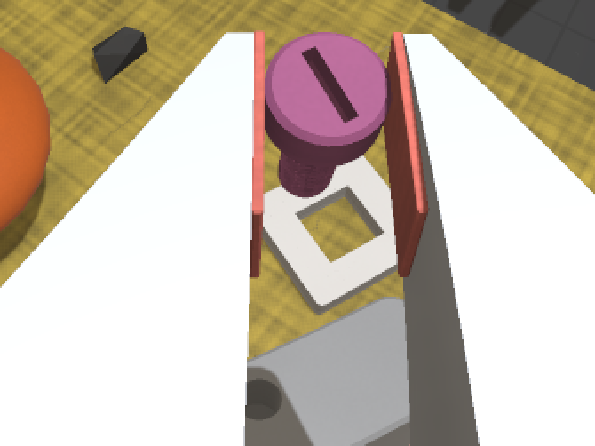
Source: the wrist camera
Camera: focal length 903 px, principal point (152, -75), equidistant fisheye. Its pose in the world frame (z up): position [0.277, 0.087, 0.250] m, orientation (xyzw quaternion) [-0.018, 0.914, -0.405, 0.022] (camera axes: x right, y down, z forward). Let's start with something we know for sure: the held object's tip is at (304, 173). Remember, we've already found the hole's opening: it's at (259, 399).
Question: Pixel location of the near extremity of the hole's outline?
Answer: (256, 420)
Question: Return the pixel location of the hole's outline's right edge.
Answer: (281, 401)
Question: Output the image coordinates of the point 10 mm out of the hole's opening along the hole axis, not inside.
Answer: (260, 380)
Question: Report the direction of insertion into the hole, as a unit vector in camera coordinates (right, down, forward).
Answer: [0.06, 0.79, 0.61]
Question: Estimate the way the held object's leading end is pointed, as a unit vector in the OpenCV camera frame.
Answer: [0.04, 0.62, 0.78]
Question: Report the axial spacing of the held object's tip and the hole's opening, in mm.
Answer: 74 mm
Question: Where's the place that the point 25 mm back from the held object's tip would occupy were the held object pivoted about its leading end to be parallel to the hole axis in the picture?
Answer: (316, 50)
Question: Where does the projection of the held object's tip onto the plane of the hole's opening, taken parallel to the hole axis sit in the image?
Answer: (279, 382)
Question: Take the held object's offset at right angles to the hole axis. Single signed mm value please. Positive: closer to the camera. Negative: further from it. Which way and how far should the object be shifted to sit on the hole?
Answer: 4
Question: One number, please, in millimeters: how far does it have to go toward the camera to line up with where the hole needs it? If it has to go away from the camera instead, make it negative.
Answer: +4 mm
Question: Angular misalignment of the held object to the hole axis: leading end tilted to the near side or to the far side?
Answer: Far side
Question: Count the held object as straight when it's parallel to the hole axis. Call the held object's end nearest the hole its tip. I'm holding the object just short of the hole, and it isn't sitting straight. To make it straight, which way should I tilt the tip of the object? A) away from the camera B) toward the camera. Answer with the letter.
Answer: B
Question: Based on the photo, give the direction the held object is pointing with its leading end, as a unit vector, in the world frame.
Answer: [0.00, -0.16, -0.99]
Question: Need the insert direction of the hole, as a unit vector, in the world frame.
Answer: [-0.04, 0.08, -1.00]
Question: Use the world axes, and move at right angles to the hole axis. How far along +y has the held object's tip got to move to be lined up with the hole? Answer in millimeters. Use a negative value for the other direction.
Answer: 4
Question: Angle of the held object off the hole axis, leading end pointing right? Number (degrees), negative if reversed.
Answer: -3.7
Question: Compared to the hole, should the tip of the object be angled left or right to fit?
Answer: Right.
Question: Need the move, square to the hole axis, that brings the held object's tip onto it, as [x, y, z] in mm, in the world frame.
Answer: [4.2, 3.9, 0.2]
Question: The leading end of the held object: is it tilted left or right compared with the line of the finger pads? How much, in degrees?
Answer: Left, 2.6 degrees
